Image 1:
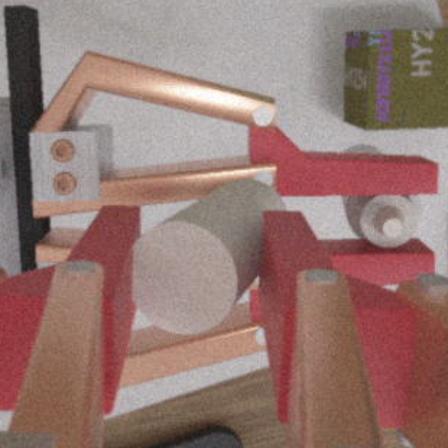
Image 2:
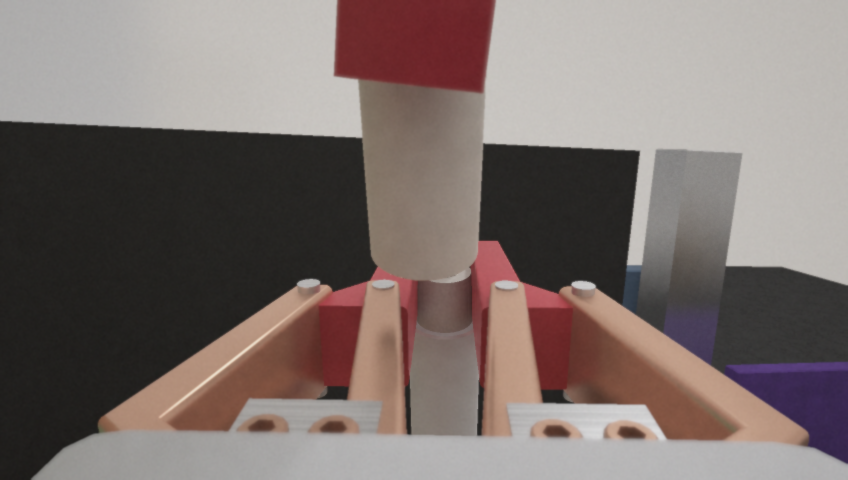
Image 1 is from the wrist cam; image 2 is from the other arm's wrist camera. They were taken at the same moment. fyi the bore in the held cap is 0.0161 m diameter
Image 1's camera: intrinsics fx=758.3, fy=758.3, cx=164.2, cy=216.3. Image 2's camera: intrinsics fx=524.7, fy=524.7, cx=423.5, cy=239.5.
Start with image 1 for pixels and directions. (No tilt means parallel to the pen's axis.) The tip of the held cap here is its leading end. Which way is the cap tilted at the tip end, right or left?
Right
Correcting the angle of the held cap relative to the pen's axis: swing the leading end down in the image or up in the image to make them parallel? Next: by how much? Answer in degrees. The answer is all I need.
Down, 1 degree
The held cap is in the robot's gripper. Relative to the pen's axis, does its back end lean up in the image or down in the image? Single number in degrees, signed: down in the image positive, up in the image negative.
1
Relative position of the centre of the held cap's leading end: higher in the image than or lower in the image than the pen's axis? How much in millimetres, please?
Higher, 3 mm
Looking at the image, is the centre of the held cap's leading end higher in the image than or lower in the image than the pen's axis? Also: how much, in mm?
Higher, 3 mm
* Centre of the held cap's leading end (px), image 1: [247, 220]
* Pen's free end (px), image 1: [393, 228]
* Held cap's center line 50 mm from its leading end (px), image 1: [181, 278]
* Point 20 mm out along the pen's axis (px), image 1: [403, 247]
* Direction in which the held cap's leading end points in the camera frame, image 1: [0.32, -0.19, 0.93]
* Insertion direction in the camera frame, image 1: [0.18, -0.19, 0.97]
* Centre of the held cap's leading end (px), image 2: [424, 250]
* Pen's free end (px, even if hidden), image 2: [444, 237]
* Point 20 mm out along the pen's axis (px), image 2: [445, 160]
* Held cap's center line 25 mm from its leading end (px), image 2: [422, 119]
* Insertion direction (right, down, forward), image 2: [0.01, 0.92, 0.38]
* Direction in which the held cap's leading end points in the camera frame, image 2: [0.01, 0.86, 0.51]
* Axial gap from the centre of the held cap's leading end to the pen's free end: 11 mm
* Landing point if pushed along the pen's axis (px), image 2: [424, 303]
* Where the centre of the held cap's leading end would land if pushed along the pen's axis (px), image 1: [250, 212]
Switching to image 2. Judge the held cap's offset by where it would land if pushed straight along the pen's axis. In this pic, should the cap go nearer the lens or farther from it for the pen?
Farther
